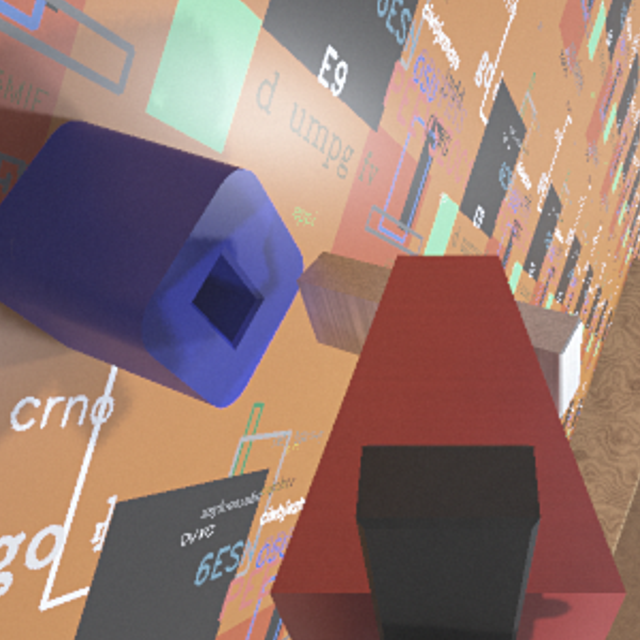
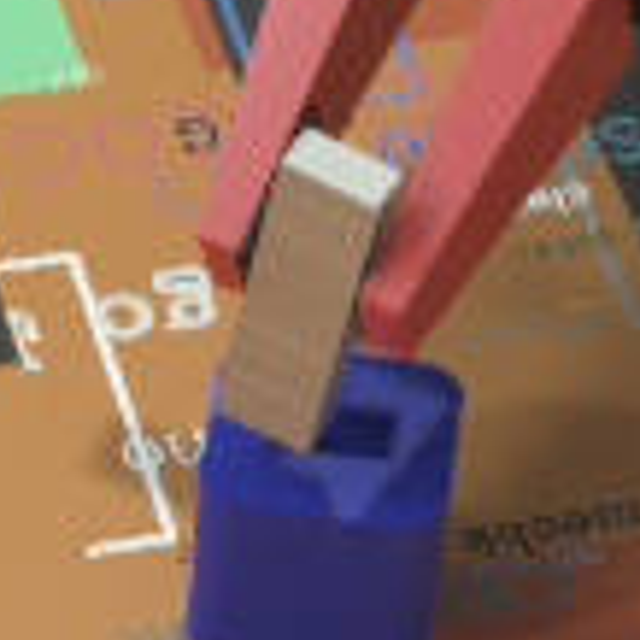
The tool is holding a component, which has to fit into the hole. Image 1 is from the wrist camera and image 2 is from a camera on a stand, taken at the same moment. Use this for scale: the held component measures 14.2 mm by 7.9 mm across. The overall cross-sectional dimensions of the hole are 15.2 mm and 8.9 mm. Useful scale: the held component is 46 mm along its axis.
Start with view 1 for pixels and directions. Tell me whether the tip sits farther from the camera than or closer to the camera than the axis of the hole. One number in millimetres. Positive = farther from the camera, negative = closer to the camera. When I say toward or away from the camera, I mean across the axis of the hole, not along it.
11

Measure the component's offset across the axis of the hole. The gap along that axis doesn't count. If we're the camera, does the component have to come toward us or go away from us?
toward us

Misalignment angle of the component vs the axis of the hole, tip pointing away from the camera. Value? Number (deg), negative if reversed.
7.7

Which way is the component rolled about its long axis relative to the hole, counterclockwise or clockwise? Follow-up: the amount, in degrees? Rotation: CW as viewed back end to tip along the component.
clockwise, 18.7 degrees

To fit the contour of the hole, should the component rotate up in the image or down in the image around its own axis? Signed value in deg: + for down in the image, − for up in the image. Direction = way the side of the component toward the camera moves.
18.7

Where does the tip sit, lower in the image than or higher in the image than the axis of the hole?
higher

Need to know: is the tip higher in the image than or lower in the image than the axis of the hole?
higher

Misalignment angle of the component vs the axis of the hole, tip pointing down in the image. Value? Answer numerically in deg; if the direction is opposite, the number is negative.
2.2

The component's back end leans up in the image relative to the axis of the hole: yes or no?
yes
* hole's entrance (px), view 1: [230, 301]
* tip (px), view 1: [318, 297]
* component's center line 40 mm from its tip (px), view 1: [535, 359]
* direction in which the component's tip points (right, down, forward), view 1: [-0.88, -0.27, 0.39]
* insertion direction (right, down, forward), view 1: [-0.91, -0.32, 0.26]
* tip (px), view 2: [270, 416]
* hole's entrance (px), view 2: [336, 426]
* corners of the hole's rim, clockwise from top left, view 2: [284, 396], [395, 410], [388, 457], [276, 442]
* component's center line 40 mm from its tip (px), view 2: [334, 199]
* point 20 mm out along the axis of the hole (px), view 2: [347, 319]
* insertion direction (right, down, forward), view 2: [-0.03, 0.62, 0.78]
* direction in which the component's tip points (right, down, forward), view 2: [-0.17, 0.60, 0.78]
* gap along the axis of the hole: 9 mm
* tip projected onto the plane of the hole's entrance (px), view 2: [266, 463]
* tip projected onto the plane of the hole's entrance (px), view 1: [273, 282]
